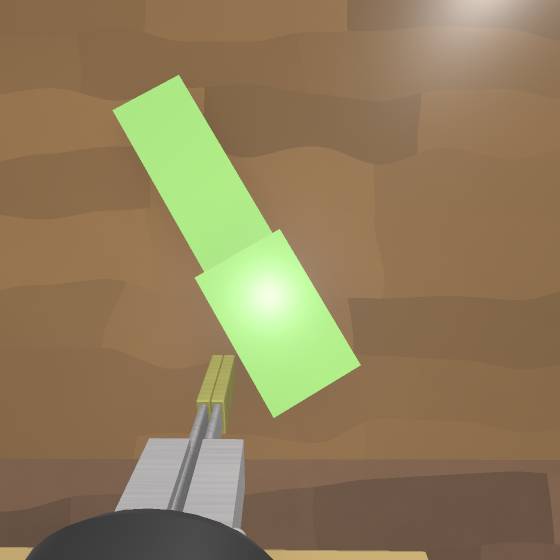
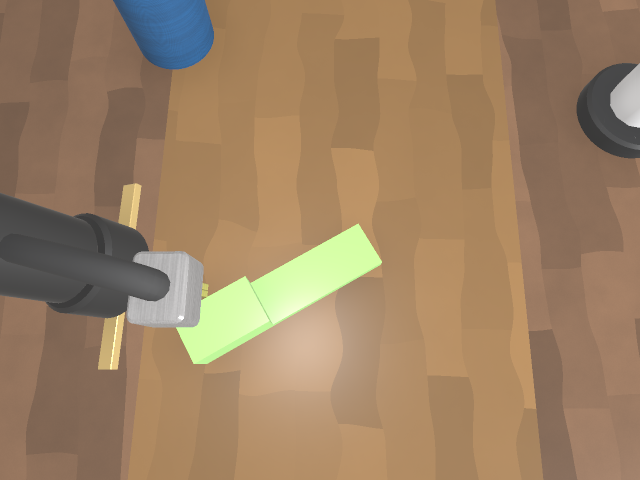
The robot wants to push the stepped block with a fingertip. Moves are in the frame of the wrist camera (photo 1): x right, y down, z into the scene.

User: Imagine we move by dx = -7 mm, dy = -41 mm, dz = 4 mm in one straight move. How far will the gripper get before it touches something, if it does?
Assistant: About 20 mm

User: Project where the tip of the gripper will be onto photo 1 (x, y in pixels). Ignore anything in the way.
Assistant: [210, 284]

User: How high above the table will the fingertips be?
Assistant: 10 mm
